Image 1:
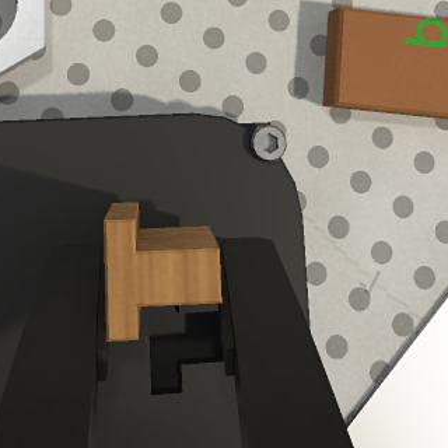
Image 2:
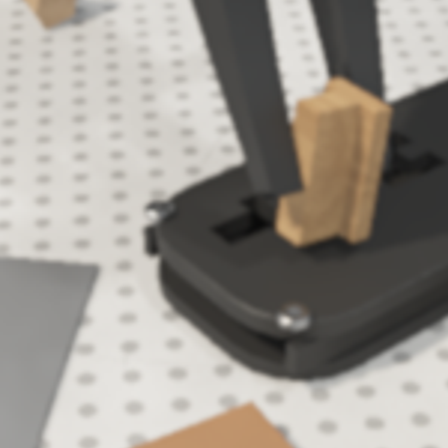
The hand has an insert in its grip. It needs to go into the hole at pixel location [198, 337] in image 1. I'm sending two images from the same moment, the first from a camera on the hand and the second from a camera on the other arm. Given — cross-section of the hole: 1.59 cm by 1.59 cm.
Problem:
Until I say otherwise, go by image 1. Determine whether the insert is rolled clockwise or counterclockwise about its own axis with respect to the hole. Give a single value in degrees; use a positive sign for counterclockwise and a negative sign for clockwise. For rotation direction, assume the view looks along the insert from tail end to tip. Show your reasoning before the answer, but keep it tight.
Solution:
Across its tip, its midline runs from (114, 252) to (209, 248)
Matched to the hole, that would run from (114, 252) to (209, 248)
So it's rolled about 0°
Answer: 0

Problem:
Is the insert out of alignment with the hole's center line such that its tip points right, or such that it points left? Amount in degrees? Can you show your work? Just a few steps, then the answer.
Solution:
Tip at (161, 250)
20 mm back along its center line: (162, 267)
If it were straight, that would be at (183, 264)
The difference has a component of 20.4 px left
At about 7.09 px/mm, that's 20.4 / 7.09 = 2.9 mm
Its tail end leans asin(2.9 / 20) = 8° that way, so its tip points right
Answer: right, 8 deg

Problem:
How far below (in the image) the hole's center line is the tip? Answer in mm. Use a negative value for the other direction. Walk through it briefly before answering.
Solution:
Tip at (161, 250), hole at (198, 337)
Gap along the axis ≈ 3.6 mm
Pushed straight in, it lands at (158, 248)
Its miss has a component of 90.6 px up in the image
Scale that way ≈ 6.57 px/mm
Offset = 90.6 / 6.57 = 13.8 mm
Answer: -13.8
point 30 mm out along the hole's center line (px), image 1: (240, 378)
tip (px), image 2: (315, 230)
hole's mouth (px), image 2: (249, 223)
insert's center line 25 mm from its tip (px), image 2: (333, 120)
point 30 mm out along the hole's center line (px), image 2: (251, 99)
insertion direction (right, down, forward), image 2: [-0.03, 0.80, 0.60]
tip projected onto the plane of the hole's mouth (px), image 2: (314, 244)

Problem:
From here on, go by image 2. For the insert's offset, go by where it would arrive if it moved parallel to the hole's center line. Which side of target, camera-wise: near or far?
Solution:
Near.
